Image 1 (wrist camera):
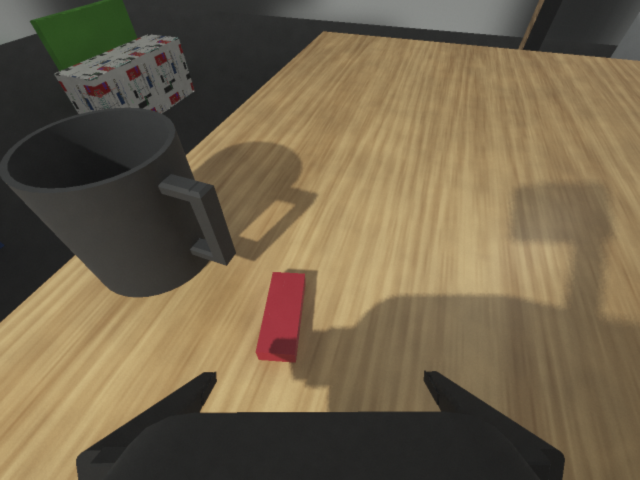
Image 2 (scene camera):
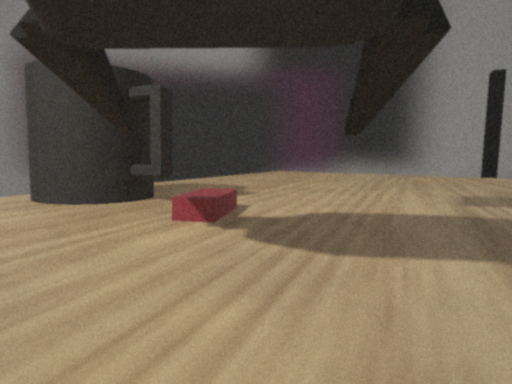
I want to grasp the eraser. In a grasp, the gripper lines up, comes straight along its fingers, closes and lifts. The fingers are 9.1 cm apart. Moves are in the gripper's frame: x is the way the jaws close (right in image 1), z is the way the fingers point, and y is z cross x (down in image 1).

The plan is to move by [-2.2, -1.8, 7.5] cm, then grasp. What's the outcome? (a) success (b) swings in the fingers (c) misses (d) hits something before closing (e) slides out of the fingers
a
